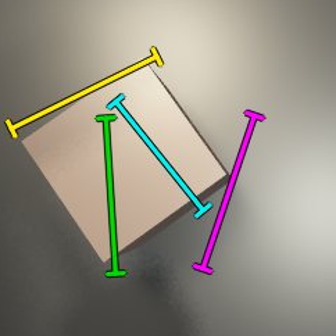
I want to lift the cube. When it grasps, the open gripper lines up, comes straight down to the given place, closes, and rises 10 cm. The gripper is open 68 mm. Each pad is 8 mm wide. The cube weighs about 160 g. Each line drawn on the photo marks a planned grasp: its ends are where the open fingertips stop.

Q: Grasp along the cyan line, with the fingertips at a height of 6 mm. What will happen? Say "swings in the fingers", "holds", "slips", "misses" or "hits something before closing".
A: holds
